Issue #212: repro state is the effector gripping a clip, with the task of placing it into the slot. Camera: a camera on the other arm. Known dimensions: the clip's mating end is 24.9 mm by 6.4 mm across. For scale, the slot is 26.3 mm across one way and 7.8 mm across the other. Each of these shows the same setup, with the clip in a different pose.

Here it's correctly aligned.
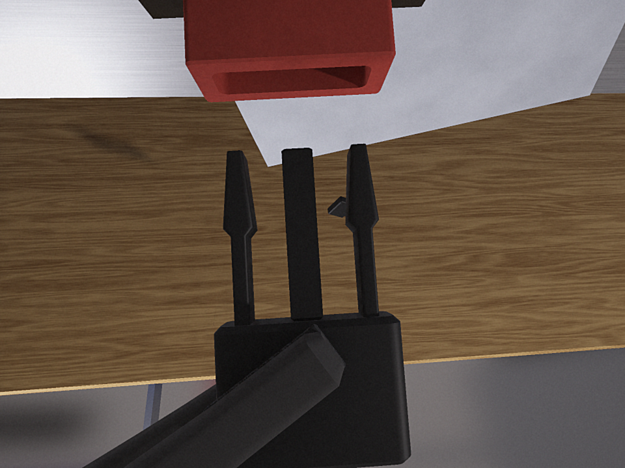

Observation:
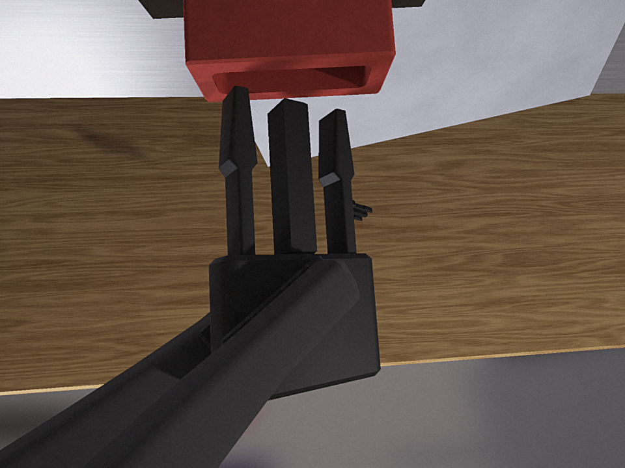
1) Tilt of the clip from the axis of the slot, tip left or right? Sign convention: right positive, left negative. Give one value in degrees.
0.1
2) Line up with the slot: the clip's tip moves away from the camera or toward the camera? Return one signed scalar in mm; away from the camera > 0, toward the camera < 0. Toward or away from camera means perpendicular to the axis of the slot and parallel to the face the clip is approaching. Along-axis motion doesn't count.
-4.9
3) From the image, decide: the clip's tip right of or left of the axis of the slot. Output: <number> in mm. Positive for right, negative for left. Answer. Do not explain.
-1.3
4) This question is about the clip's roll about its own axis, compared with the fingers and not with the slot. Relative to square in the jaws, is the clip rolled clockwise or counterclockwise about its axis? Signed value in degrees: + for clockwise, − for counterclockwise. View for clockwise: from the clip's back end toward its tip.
0.0
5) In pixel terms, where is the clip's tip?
[287, 106]
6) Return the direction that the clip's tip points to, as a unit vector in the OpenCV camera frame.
[-0.06, -0.99, 0.13]

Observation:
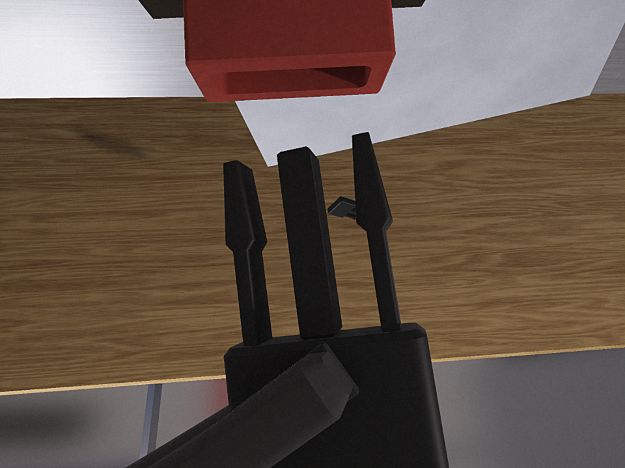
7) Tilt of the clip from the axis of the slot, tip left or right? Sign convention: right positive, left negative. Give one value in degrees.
-4.1
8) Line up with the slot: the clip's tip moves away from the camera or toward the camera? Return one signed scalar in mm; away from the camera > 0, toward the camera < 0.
5.4
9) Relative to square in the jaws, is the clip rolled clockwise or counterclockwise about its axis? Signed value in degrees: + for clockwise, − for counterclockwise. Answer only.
0.0
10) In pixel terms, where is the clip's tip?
[298, 154]
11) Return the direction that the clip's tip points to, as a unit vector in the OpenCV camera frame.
[-0.13, -0.98, 0.12]

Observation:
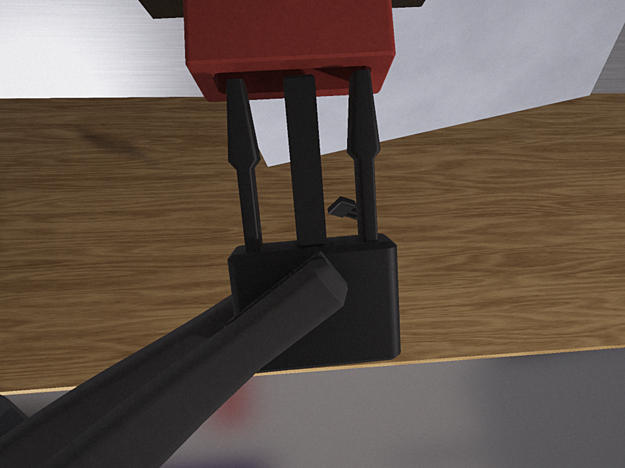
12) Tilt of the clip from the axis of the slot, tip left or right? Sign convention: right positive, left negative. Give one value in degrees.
-1.2
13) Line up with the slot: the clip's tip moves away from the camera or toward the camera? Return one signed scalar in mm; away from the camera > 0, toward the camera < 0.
3.3
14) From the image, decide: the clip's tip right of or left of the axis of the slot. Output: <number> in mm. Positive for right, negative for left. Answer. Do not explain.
0.9
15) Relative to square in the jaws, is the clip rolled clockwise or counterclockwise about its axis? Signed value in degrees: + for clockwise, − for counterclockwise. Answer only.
0.0
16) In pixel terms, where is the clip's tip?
[298, 78]
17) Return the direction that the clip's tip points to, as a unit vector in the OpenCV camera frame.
[-0.08, -0.98, -0.19]

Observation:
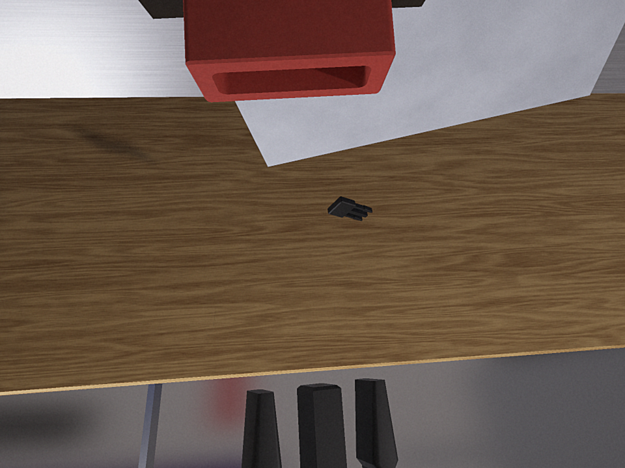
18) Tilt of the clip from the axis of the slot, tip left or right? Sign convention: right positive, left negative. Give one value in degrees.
0.3
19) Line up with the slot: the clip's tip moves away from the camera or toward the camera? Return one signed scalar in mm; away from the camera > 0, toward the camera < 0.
-2.0
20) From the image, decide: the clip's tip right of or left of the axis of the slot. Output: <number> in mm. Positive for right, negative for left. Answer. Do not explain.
1.1
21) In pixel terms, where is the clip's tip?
[318, 385]
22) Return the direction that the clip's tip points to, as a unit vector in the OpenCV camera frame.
[-0.06, -0.96, 0.28]

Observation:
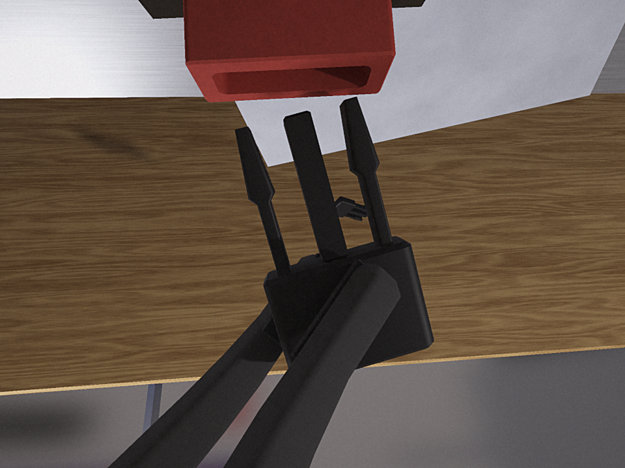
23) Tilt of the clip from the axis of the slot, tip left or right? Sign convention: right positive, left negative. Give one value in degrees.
-12.2
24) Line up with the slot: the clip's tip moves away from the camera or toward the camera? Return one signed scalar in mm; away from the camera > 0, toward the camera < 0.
-5.3
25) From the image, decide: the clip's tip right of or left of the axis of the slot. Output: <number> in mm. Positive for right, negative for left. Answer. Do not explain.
0.2
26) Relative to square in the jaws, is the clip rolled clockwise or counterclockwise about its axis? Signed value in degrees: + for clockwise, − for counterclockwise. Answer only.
-21.9
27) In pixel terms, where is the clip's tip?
[295, 115]
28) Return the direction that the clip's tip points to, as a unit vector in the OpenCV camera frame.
[-0.27, -0.95, -0.15]

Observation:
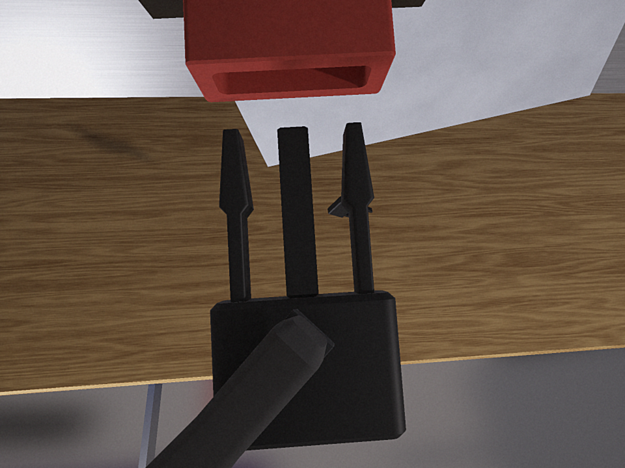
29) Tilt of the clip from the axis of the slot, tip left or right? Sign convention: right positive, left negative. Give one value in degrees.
0.0
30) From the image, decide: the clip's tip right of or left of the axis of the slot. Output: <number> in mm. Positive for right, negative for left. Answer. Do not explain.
-0.5
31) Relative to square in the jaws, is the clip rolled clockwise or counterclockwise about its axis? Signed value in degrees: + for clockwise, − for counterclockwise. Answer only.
12.1
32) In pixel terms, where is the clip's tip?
[292, 132]
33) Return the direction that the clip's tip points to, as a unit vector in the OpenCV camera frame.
[-0.06, -0.99, 0.09]

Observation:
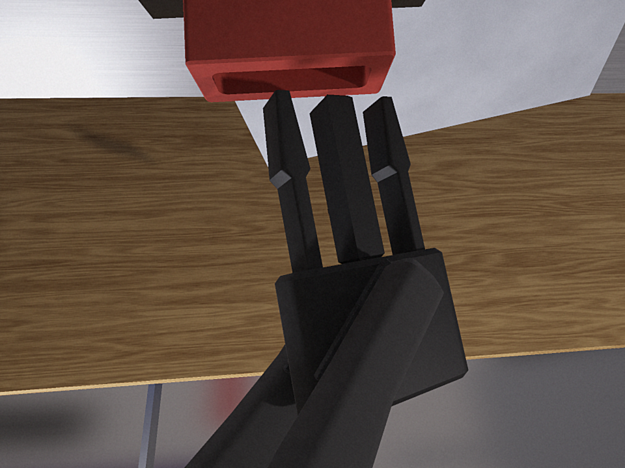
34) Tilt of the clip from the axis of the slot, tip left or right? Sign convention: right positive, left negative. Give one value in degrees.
-7.0
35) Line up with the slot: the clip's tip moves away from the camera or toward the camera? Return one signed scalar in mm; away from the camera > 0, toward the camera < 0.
-0.4
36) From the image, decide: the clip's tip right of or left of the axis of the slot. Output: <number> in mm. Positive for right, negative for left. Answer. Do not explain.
6.1
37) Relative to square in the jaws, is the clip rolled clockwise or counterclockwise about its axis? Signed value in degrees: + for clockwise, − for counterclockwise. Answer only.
0.3
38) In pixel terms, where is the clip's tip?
[329, 102]
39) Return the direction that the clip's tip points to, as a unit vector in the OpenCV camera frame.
[-0.18, -0.98, 0.11]
